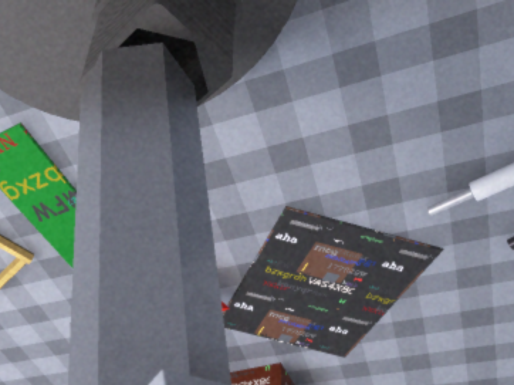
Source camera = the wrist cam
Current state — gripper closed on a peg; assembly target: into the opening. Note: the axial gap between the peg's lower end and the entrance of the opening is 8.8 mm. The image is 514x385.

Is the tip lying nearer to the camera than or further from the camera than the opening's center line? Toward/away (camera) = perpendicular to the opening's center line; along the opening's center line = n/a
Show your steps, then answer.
Tip at [137, 91], opening at [154, 79]
Gap along the axis ≈ 8.8 mm
Pushed straight in, it lands at [140, 73]
Its miss has a component of 3.3 px nearer to the camera
Scale that way ≈ 3.14 px/mm
Offset = 3.3 / 3.14 = 1.1 mm
Final answer: nearer

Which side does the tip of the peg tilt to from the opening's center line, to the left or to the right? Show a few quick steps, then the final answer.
Tip at [137, 91]
50 mm back along its center line: [141, 219]
If it were straight, that would be at [113, 216]
The difference has a component of 28.6 px to the right
At about 4.3 px/mm, that's 28.6 / 4.3 = 6.7 mm
Its tail end leans asin(6.7 / 50) = 8° that way, so its tip points to the left
Final answer: left

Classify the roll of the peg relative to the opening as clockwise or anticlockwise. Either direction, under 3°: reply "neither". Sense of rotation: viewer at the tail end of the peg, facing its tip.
anticlockwise

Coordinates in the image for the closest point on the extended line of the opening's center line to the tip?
[151, 97]
